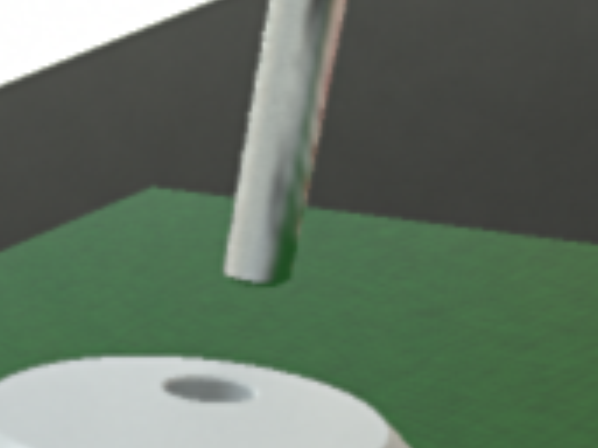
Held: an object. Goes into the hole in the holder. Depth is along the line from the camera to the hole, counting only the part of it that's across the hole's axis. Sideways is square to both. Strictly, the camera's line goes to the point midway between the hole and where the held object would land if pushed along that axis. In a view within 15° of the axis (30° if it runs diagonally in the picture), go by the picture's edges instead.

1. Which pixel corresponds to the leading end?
(255, 280)
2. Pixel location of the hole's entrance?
(209, 388)
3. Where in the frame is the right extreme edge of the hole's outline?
(255, 392)
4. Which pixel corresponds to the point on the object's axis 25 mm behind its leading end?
(301, 34)
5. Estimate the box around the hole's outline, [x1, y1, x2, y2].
[164, 375, 255, 401]
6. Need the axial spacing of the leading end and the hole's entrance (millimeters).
3.2 mm
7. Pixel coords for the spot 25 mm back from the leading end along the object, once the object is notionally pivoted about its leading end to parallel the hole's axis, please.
(285, 34)
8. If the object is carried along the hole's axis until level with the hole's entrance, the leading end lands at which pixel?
(252, 309)
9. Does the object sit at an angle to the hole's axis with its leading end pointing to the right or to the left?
Left
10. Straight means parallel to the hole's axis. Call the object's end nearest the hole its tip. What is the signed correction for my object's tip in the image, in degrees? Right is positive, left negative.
3°
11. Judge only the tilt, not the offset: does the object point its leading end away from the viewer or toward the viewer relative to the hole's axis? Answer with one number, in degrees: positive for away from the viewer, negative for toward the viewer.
1
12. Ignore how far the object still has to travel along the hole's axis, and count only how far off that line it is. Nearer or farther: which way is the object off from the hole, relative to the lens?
Farther
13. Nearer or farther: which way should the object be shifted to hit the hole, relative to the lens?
Nearer
